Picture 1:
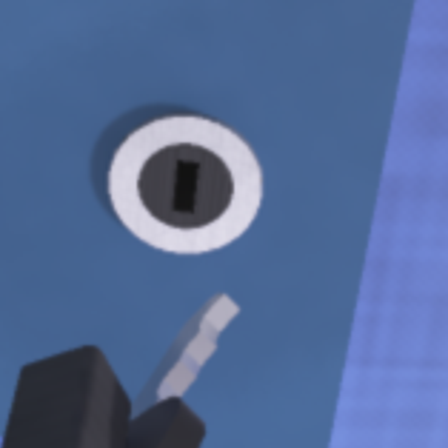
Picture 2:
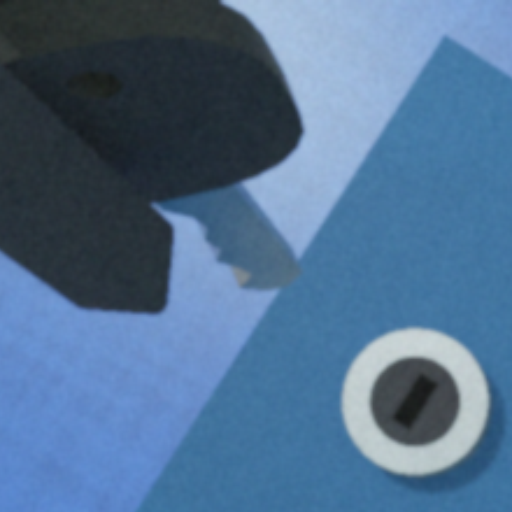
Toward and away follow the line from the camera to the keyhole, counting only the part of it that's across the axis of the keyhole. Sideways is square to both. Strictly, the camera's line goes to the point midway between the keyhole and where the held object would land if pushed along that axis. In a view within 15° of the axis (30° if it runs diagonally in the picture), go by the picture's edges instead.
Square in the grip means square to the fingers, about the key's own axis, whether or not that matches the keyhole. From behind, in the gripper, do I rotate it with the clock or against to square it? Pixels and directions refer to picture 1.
with
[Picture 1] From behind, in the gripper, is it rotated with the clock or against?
against
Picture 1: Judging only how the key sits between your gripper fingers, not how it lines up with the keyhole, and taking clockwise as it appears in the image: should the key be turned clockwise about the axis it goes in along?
Yes
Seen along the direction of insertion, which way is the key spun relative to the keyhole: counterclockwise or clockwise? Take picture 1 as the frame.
It's spun clockwise.
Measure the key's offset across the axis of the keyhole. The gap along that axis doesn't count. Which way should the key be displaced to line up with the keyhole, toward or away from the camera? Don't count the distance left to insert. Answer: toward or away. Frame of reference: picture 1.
toward
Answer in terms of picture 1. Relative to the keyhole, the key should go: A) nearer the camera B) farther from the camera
A
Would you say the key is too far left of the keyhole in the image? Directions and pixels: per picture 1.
No
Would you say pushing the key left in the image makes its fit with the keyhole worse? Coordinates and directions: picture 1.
No
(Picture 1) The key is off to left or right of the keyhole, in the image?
Right
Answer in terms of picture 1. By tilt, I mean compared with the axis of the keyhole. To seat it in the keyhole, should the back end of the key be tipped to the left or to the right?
right
